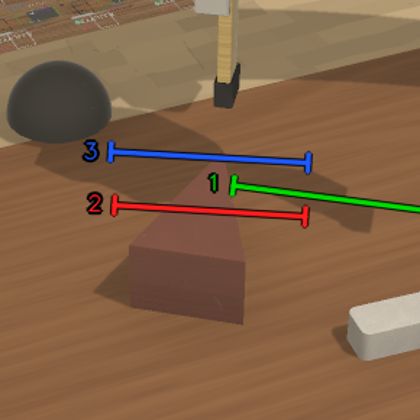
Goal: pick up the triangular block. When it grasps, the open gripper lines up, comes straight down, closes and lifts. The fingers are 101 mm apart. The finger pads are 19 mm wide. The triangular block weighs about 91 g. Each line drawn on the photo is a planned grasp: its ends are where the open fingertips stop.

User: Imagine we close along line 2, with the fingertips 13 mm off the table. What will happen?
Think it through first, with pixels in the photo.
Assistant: Open fingertips: [114, 205] and [305, 216]
Way in: clear.
The fingers overlap it by 27 mm from their tips.
Width at the pads: 17 mm
Once gripped, the pads press on it about 20° from head-on.
Weight: about 91 g
Center of mass: [199, 248], 40 mm horizontally from the middle of where it's gripped
The pads can hold that.
Answer: It's held firmly, and lifts cleanly.
